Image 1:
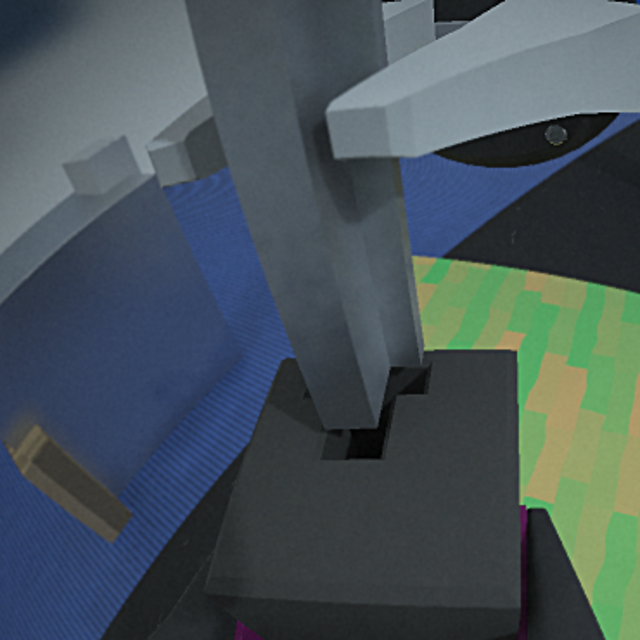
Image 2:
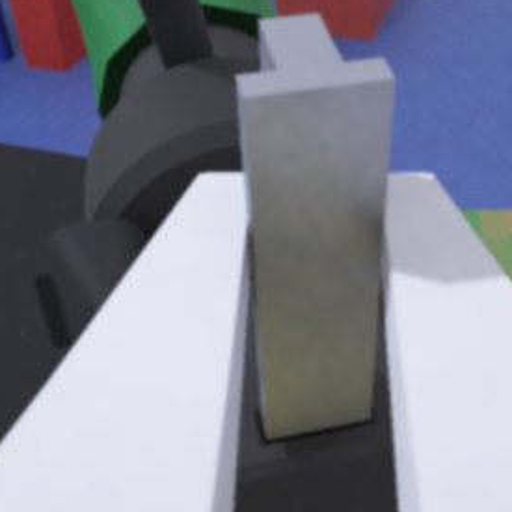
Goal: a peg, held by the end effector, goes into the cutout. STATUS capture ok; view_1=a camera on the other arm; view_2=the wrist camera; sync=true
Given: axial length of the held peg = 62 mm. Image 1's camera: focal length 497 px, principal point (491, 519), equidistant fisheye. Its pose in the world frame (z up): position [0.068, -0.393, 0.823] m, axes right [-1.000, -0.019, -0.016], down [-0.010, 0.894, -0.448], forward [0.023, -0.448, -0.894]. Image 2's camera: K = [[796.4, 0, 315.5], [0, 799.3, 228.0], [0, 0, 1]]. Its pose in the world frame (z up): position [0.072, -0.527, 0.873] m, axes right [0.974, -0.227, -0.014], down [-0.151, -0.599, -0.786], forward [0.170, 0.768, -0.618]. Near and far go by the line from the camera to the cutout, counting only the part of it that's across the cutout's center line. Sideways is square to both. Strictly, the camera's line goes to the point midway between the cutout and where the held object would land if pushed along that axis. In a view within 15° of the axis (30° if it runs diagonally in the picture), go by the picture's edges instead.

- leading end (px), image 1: (361, 385)
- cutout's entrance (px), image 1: (360, 407)
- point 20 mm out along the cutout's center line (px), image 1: (326, 295)
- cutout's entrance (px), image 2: (307, 387)
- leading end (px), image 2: (307, 387)
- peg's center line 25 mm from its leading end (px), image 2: (306, 280)
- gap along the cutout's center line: 2.6 mm
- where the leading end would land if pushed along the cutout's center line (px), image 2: (307, 396)
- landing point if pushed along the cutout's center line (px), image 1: (365, 397)

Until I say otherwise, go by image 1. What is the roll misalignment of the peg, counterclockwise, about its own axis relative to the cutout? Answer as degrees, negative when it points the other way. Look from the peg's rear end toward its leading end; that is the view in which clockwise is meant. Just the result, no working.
0

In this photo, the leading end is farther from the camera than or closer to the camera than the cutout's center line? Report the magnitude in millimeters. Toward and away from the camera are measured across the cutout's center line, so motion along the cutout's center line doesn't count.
1.7 mm farther

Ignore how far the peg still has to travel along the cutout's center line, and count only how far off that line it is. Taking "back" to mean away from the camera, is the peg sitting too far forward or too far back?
too far back

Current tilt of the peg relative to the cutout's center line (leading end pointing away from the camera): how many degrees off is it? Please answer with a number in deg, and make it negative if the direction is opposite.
0

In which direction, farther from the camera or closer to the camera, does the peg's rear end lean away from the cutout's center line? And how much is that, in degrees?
0°
